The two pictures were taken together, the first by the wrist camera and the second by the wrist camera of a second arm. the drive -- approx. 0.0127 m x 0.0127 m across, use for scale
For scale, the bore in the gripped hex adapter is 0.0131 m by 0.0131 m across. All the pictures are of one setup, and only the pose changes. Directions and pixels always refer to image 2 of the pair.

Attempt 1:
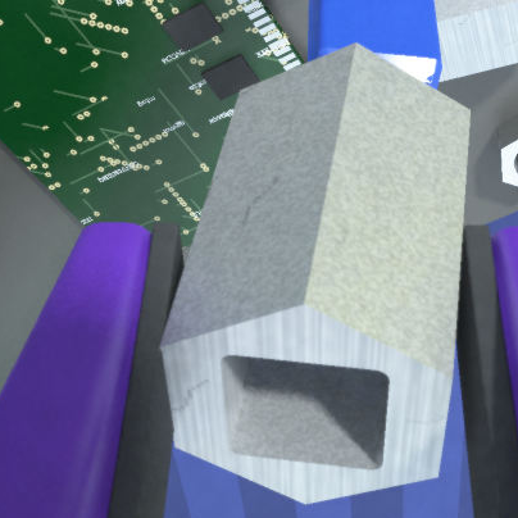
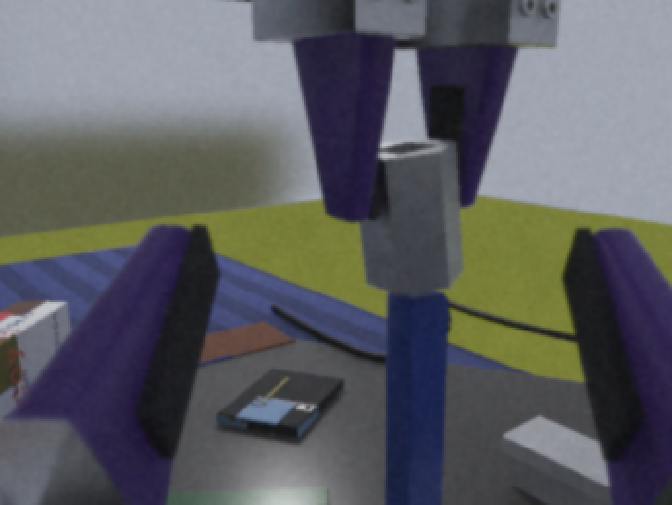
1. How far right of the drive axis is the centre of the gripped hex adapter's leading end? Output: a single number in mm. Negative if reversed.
-0.7
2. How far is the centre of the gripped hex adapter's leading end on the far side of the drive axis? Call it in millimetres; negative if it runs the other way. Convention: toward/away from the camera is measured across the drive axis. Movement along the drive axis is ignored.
-2.3
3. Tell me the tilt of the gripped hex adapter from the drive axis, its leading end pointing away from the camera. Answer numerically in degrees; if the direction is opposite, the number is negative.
5
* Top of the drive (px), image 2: (417,290)

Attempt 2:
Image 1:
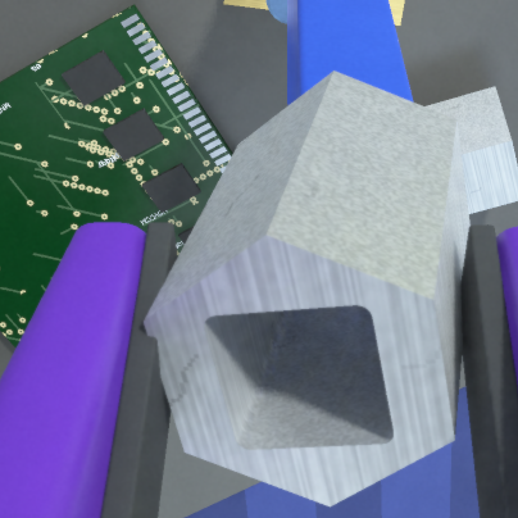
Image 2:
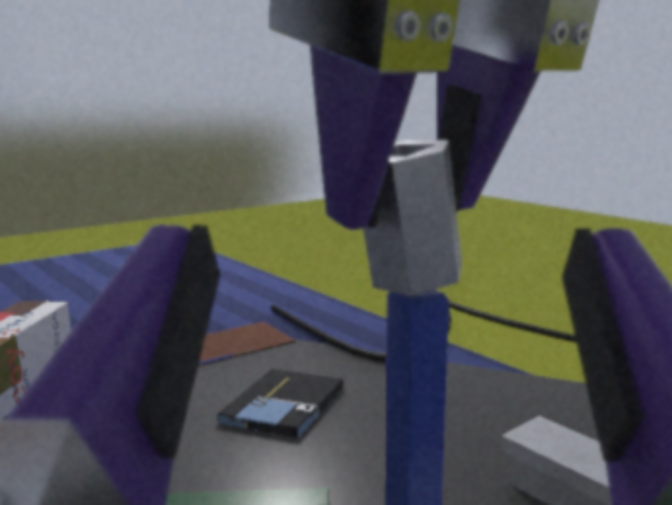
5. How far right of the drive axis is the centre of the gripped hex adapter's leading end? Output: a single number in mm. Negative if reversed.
0.1
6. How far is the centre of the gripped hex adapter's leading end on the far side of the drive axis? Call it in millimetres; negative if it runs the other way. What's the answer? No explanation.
0.1
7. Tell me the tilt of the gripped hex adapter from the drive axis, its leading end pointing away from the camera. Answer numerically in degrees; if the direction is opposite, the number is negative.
6
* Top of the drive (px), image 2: (417,290)

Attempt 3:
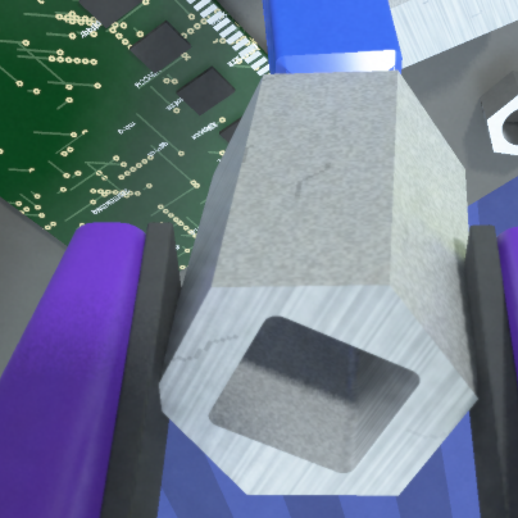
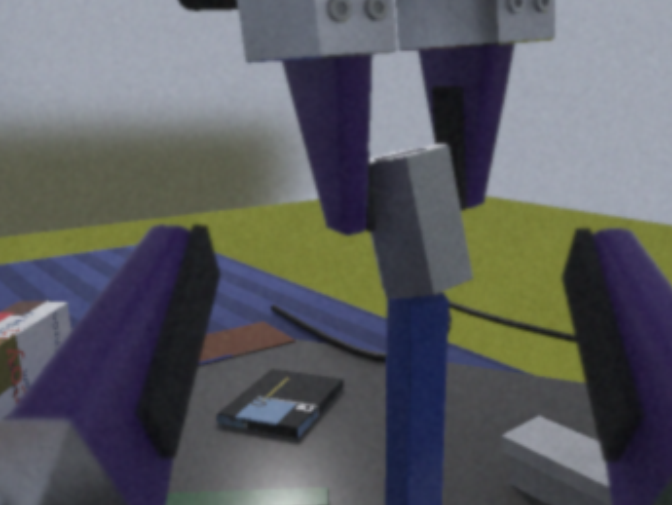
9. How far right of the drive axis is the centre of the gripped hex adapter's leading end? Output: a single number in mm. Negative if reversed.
2.2
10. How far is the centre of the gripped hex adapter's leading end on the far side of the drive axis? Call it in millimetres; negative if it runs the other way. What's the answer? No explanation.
-4.0
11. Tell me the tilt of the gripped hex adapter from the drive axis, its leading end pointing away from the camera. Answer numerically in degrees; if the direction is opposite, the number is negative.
-1
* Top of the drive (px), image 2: (417,290)

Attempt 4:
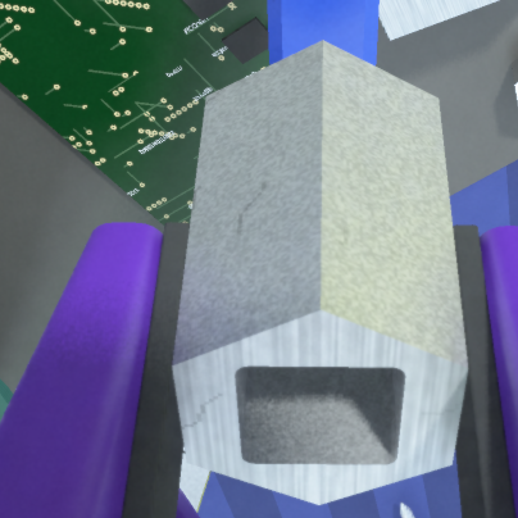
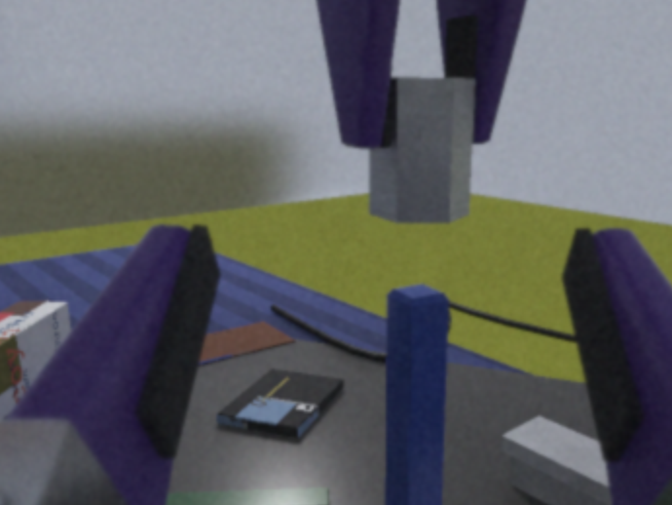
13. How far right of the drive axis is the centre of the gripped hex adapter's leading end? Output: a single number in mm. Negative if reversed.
0.0
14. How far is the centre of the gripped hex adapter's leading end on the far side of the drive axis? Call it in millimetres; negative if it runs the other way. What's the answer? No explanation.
0.0
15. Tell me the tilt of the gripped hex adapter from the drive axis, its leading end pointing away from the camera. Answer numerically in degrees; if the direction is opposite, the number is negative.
0
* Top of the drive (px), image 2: (417,290)
